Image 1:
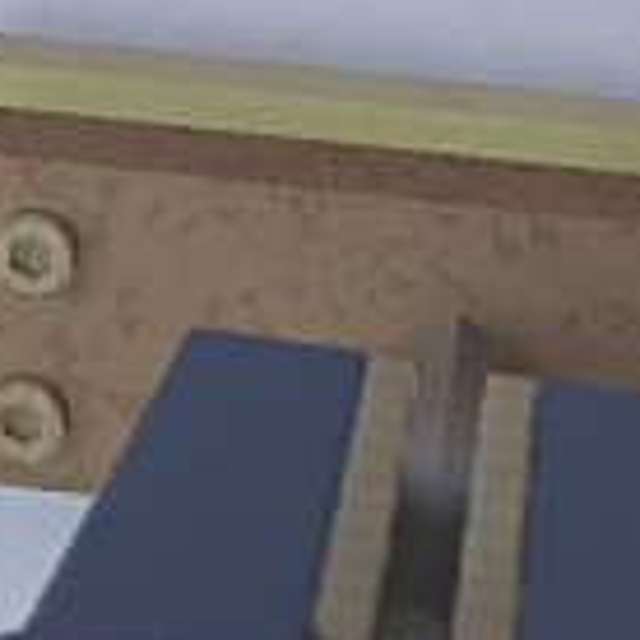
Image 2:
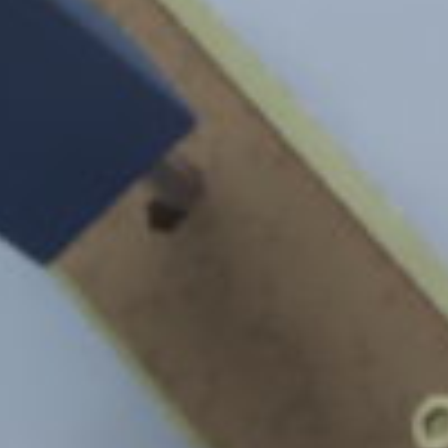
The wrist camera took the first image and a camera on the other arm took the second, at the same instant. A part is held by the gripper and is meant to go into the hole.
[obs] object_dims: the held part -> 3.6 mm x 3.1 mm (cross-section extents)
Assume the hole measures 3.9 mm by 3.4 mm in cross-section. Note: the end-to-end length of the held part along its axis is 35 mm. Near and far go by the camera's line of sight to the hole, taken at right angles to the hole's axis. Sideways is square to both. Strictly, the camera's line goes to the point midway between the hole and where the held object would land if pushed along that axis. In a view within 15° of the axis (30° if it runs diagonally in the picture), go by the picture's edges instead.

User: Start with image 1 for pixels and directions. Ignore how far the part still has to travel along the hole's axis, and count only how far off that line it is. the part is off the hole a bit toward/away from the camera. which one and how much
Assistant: toward, 2 mm
